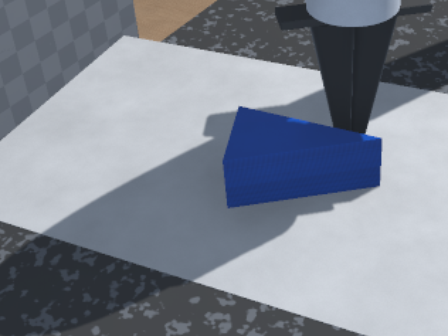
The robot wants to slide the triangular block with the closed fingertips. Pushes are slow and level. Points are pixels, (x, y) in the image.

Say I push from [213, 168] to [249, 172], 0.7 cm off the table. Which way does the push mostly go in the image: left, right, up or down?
right

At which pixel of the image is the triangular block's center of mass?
[281, 158]

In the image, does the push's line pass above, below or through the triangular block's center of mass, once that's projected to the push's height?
Through it

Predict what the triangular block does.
It slides along with almost no turn.
